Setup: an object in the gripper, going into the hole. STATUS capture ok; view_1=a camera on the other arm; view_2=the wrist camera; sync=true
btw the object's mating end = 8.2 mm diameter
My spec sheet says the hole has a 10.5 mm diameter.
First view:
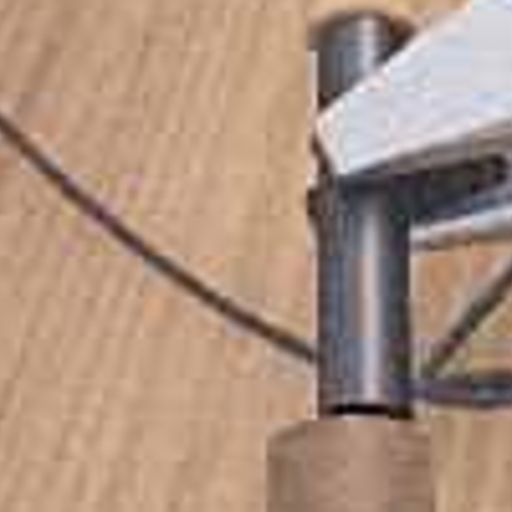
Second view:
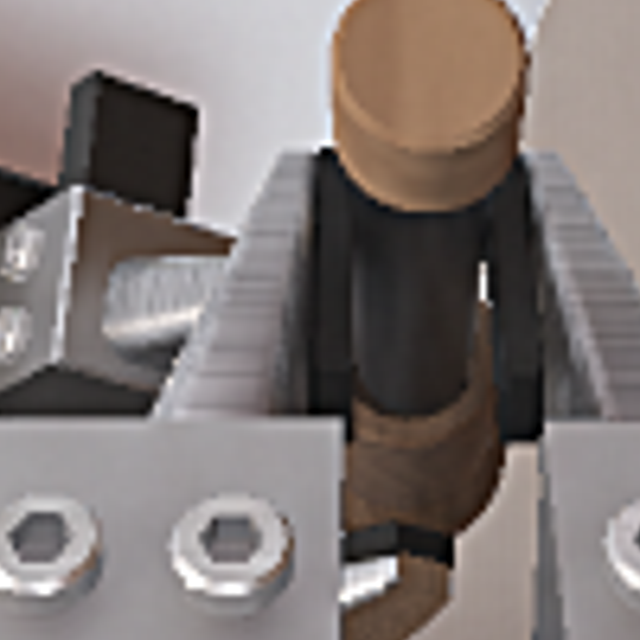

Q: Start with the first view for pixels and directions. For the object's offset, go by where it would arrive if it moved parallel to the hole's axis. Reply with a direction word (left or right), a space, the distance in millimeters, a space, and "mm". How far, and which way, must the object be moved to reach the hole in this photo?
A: left 1.3 mm
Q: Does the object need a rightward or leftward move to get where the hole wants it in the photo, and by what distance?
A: Leftward, 1.3 mm
